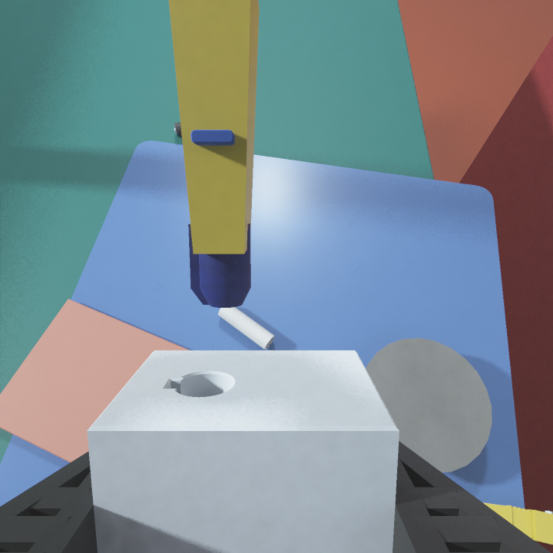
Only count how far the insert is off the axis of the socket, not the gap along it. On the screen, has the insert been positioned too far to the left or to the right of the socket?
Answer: It has been positioned too far to the right.
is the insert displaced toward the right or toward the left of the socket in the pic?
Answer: toward the right
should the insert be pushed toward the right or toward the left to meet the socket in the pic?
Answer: toward the left
